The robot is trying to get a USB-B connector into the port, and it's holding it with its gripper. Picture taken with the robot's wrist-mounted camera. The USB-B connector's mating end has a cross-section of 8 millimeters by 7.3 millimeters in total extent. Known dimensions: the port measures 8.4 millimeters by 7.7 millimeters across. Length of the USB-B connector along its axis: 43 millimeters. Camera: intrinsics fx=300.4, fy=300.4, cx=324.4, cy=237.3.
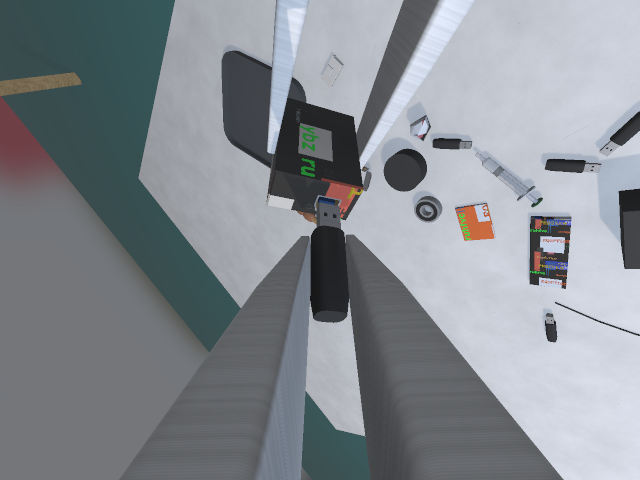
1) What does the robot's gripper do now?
It's lined up and straight, so guide it straight in.
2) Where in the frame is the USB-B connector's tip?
(326, 209)
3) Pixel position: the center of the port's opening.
(326, 204)
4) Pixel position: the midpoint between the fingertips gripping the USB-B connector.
(328, 252)
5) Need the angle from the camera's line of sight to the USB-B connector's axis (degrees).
49
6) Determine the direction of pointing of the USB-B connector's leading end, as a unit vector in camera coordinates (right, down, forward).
[-0.02, -0.81, 0.59]
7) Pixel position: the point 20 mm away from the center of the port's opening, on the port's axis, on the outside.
(327, 247)
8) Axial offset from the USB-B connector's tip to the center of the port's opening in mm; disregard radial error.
2 mm
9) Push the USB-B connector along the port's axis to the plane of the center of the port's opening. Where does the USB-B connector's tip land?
(326, 205)
